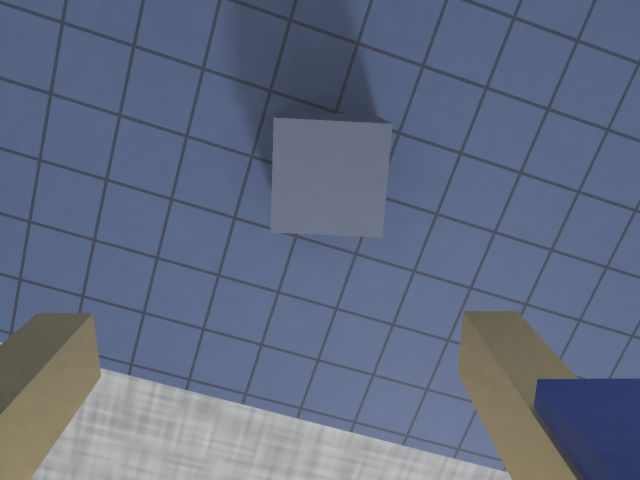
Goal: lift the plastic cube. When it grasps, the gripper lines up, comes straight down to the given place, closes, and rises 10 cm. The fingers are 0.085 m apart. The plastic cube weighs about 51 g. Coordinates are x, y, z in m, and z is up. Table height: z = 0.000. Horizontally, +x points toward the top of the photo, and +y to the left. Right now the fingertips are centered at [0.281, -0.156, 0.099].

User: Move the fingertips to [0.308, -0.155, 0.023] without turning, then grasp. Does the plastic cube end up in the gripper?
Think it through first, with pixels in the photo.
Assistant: Open fingertips: [166, 172] and [403, 173]
Their height above the table: 0.023 m
Way in: clear.
The fingers overlap it by 0.015 m from their tips.
Width at the pads: 0.038 m
Once gripped, the pads press on it head-on.
Weight: about 51 g
Center of mass: [327, 170], 0.001 m horizontally from the middle of where it's gripped
The pads can hold that.
Answer: Yes

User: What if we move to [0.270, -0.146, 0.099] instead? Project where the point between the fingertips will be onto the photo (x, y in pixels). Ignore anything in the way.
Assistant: [240, 387]

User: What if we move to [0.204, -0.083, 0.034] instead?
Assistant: [106, 440]
